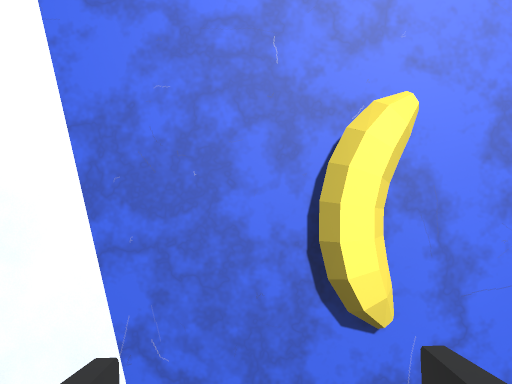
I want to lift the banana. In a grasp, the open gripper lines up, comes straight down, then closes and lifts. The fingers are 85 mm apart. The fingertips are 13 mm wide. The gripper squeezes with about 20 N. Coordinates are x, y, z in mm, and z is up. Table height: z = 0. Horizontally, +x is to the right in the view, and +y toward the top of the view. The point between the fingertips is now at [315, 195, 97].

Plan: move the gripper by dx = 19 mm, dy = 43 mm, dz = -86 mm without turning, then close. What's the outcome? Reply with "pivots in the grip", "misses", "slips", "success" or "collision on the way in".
success

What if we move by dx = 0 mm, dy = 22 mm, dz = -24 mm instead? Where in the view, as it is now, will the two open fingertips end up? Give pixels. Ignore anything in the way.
[141, 284] and [395, 274]

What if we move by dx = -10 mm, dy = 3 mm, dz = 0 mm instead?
[85, 367] and [386, 356]
